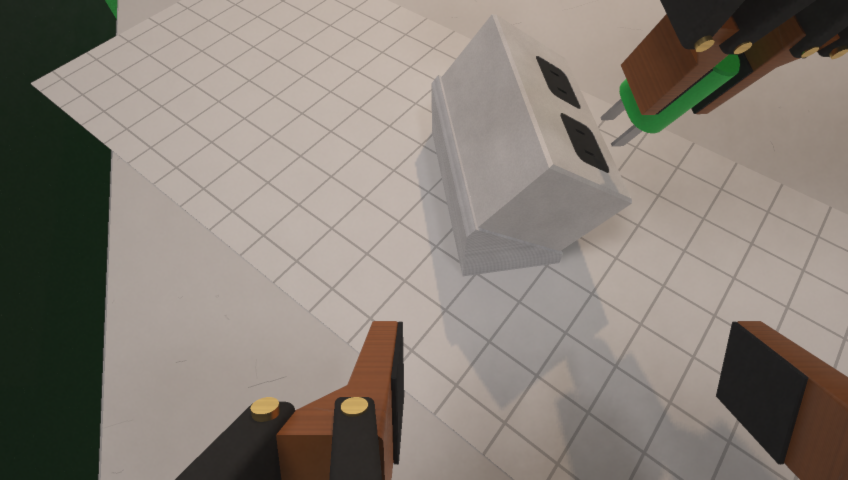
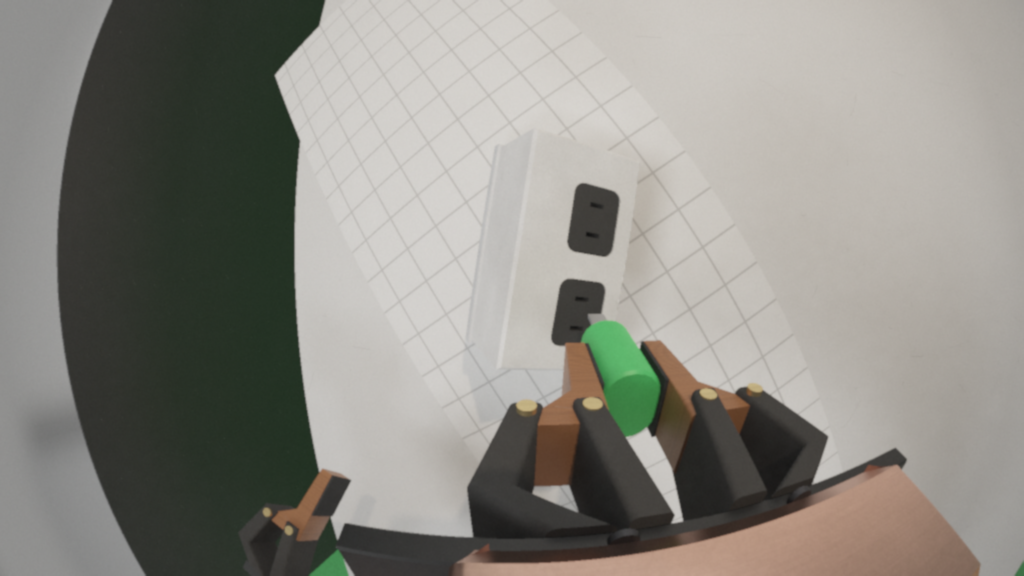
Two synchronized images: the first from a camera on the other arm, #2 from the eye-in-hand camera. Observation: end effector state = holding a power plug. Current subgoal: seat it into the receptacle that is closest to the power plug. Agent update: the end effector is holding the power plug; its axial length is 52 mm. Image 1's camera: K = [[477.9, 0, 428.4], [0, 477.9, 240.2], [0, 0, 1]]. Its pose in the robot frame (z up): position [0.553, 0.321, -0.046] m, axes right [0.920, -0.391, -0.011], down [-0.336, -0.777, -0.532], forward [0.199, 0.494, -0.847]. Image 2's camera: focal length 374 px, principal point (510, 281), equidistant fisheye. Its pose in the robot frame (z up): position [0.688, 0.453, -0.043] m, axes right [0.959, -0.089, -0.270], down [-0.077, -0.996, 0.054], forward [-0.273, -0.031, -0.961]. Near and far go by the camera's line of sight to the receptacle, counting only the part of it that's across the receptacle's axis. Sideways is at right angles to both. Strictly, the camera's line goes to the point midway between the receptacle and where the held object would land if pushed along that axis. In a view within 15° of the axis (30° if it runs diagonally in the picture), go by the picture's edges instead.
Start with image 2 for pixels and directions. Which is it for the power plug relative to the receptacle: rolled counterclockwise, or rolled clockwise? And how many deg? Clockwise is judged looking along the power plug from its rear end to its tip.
11 deg counterclockwise
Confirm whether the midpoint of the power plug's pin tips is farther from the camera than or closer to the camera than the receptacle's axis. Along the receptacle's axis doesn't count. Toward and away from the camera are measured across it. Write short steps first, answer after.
Image 2: tip at (594, 329), receptacle at (579, 314)
Image 1: tip at (611, 132), receptacle at (585, 142)
Let g be the gap along the axis, d the offset away from image 2's camera, and s the offset downward in image 2
s ≈ 3.3 mm
In image 2 it looks 8.1 mm out along the axis: 0.55 g + 0.84 d - 0.02 s = 8.1
In image 1 it looks 10.5 mm out along the axis: 0.94 g + 0.18 d - 0.28 s = 10.5
Solving: g = 11.8 mm, d = 2.0 mm
Answer: farther
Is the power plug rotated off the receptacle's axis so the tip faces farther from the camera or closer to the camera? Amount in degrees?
13 deg farther
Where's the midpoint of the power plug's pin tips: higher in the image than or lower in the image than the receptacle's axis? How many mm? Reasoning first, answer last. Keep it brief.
Tip at (594, 329), receptacle at (579, 314)
Gap along the axis ≈ 11.7 mm
Pushed straight in, it lands at (579, 322)
Its miss has a component of 7.7 px down in the image
Scale that way ≈ 2.34 px/mm
Offset = 7.7 / 2.34 = 3.3 mm
Answer: 3.3 mm lower
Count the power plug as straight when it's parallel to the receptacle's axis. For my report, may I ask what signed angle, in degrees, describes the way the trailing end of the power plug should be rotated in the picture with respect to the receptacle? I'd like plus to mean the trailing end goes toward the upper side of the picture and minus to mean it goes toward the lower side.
+17°
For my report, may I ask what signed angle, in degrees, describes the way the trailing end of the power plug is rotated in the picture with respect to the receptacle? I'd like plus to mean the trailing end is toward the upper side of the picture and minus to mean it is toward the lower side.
-17°
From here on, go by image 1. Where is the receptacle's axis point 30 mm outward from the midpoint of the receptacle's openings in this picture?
(643, 94)
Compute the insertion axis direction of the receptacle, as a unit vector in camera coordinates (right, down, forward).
[-0.57, 0.51, 0.65]
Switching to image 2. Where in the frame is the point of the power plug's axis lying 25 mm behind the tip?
(608, 360)
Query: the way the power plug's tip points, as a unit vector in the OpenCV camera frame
[0.00, -0.31, 0.95]
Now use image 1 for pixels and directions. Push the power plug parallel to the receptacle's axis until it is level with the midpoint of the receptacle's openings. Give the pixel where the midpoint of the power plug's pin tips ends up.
(589, 149)
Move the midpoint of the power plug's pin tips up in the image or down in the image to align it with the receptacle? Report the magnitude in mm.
3.6 mm up
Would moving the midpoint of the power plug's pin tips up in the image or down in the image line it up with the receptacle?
up
